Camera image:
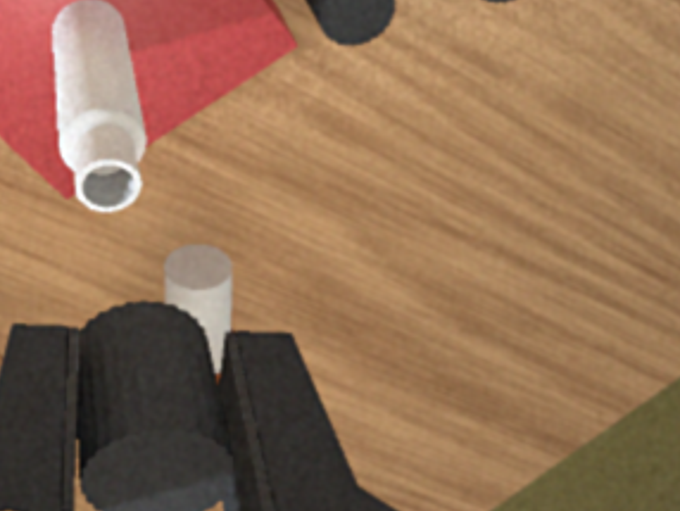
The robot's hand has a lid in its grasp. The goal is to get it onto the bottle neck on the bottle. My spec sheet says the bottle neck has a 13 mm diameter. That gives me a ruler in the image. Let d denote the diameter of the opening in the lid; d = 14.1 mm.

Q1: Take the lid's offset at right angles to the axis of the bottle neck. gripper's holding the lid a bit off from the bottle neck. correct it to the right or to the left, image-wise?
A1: to the left

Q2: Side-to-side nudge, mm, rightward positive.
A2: -1.5 mm

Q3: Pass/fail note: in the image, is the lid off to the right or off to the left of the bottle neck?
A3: Off to the right

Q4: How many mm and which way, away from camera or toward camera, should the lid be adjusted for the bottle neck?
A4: 13.3 mm away from the camera.
